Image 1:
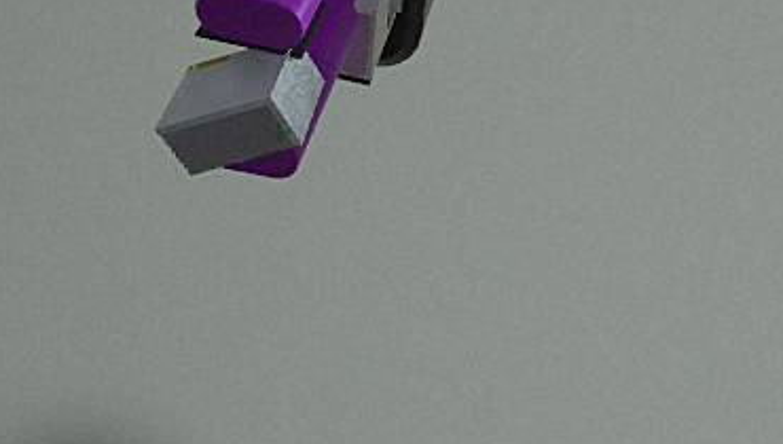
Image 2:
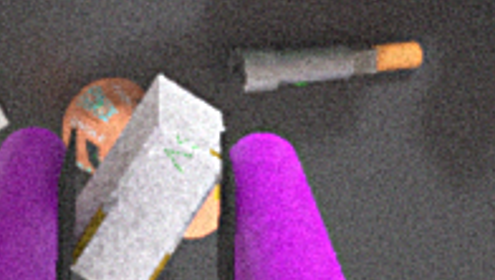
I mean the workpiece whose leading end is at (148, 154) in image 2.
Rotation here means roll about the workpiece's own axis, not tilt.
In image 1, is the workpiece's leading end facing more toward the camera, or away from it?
toward

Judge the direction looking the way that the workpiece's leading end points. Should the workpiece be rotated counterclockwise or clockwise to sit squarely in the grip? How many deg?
counterclockwise, 31°

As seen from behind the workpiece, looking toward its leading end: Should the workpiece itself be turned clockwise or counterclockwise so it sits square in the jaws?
counterclockwise

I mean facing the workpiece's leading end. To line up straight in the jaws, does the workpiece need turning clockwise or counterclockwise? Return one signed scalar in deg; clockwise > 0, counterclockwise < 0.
31
